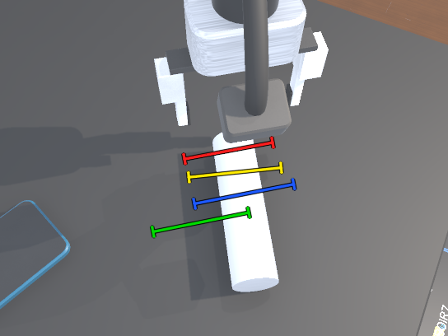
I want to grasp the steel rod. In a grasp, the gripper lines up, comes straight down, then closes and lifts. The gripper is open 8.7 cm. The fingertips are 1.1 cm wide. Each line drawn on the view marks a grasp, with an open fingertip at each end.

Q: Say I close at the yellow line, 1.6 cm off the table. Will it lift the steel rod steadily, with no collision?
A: No
